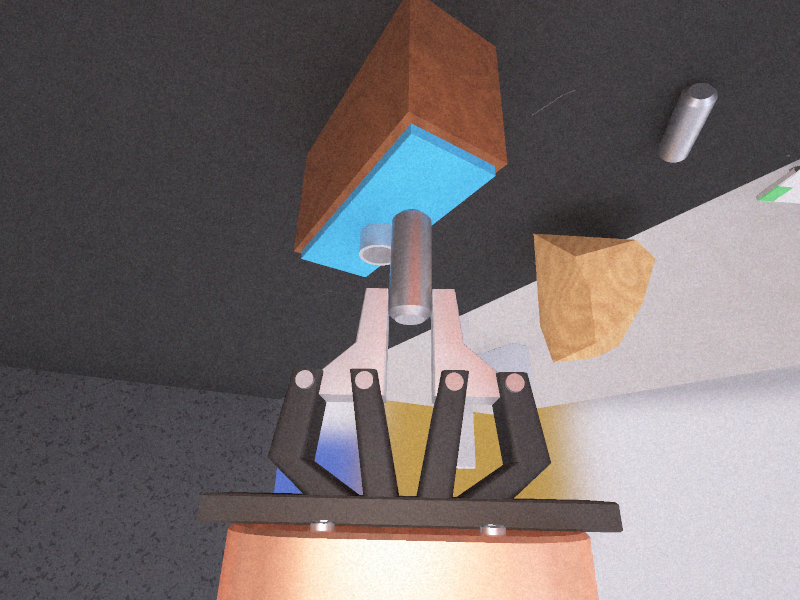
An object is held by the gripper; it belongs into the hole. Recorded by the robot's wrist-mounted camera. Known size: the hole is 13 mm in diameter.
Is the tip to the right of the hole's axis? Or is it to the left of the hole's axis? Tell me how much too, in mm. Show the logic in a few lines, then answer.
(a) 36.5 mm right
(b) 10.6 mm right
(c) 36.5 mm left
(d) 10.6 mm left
Tip at (411, 216), hole at (379, 255)
Gap along the axis ≈ 1.2 mm
Pushed straight in, it lands at (411, 213)
Its miss has a component of 30.5 px right
Scale that way ≈ 2.87 px/mm
Offset = 30.5 / 2.87 = 10.6 mm
Answer: b
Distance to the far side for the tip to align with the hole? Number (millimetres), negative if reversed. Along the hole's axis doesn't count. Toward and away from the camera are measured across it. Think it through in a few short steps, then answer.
Tip at (411, 216), hole at (379, 255)
Gap along the axis ≈ 1.2 mm
Pushed straight in, it lands at (411, 213)
Its miss has a component of 42.6 px to the near side
Scale that way ≈ 1.53 px/mm
Offset = 42.6 / 1.53 = 27.8 mm
Answer: 27.8
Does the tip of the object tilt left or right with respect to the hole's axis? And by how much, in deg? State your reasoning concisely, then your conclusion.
Tip at (411, 216)
30 mm back along its center line: (410, 303)
If it were straight, that would be at (410, 303)
The difference has a component of 0.6 px left
At about 3.45 px/mm, that's 0.6 / 3.45 = 0.2 mm
Its tail end leans asin(0.2 / 30) = 0° that way
Answer: 0°
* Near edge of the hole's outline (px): (379, 246)
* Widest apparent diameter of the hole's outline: 34 px
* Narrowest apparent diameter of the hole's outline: 17 px
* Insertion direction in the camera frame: [0.02, -0.92, 0.40]
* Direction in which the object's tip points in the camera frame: [0.03, -0.92, 0.40]
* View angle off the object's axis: 56°
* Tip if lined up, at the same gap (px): (379, 258)
